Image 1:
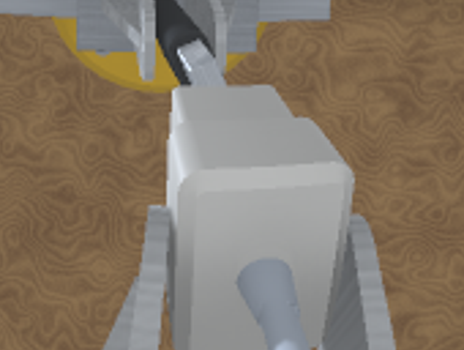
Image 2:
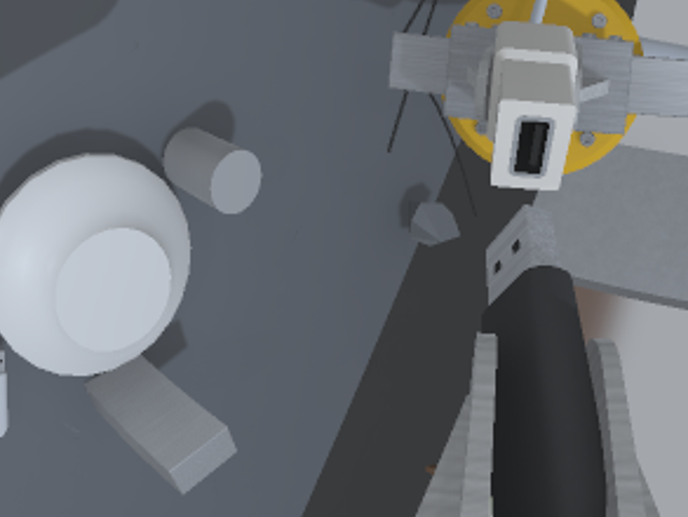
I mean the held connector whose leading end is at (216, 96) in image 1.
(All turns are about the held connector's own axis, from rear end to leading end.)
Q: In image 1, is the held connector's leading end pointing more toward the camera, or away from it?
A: Toward
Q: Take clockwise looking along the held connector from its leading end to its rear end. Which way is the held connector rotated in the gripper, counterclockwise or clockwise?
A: Counterclockwise
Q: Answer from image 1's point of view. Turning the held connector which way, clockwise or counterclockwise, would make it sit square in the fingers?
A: Clockwise
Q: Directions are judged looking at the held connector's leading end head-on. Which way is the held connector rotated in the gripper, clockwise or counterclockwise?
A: Counterclockwise
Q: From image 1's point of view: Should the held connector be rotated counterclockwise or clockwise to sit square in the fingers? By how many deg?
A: Clockwise, 24 degrees
